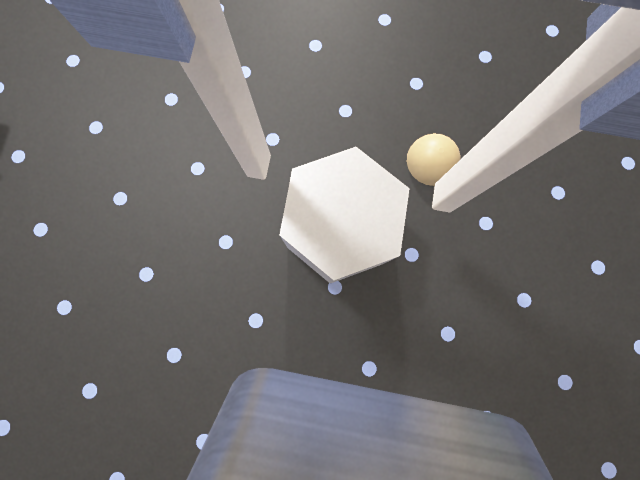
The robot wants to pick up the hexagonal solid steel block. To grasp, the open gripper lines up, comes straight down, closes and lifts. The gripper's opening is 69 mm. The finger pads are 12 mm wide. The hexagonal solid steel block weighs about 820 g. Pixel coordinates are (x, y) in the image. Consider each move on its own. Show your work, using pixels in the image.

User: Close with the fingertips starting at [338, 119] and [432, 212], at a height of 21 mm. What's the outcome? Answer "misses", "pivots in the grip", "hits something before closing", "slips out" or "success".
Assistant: Way in: clear.
Between the pads: nothing. They close 3 mm to the side of it.
Answer: misses

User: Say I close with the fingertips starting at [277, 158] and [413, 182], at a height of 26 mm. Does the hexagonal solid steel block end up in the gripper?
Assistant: Way in: clear.
The fingers overlap it by 18 mm from their tips.
They meet a corner or a slope.
That's too steep for friction to hold.
Answer: No

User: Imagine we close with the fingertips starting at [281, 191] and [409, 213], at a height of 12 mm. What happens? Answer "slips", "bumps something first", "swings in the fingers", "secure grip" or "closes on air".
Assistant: Way in: clear.
The fingers overlap it by 31 mm from their tips.
Width at the pads: 52 mm
Once gripped, the pads press on it head-on.
Weight: about 820 g
Center of mass: [341, 221], 13 mm horizontally from the middle of where it's gripped
The pads can hold that.
Answer: secure grip

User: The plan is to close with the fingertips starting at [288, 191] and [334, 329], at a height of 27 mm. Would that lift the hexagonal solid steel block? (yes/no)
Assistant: Way in: a finger hits the hexagonal solid steel block at [290, 178].
Answer: no

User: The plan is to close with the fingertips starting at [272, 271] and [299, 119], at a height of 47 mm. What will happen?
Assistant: Way in: clear.
Between the pads: nothing. They close 4 mm short of it.
Answer: The fingers miss it, and close on air.
